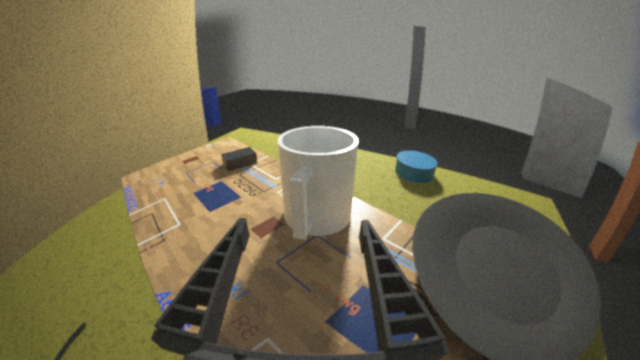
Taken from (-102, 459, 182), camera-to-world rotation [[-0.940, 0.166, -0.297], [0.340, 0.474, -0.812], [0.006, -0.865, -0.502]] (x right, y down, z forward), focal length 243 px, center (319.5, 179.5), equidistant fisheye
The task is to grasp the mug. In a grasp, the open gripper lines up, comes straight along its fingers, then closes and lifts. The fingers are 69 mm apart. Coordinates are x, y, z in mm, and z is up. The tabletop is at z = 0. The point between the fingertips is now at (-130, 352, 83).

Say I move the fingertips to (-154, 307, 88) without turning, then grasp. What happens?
The fingers miss it, and close on air.

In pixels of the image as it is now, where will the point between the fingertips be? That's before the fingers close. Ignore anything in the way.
(316, 180)

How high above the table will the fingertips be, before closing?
88 mm

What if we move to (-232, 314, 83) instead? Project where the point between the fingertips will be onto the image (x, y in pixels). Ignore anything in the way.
(402, 174)

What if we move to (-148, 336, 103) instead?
(322, 182)

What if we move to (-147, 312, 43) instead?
(310, 230)

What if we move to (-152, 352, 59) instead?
(334, 247)

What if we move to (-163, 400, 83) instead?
(391, 271)

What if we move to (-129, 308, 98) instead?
(283, 174)

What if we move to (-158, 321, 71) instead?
(326, 207)

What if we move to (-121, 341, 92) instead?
(282, 209)
